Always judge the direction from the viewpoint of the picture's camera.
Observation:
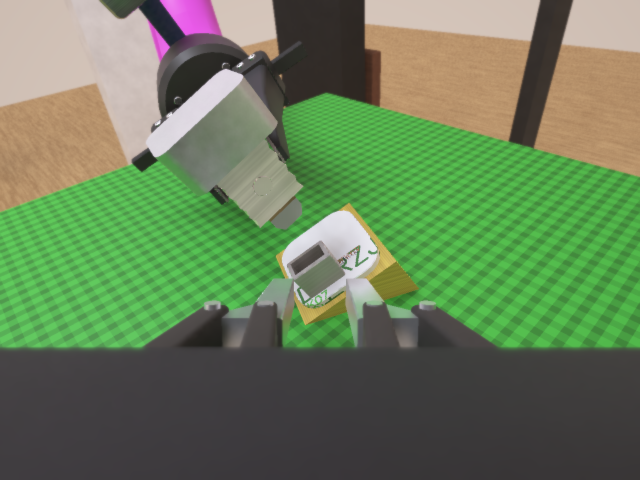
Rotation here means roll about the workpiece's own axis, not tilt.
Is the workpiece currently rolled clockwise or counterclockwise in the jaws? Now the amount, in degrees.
Counterclockwise, 11 degrees

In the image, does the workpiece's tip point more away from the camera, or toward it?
Away

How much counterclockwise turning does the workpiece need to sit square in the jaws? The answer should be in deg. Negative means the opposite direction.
-11
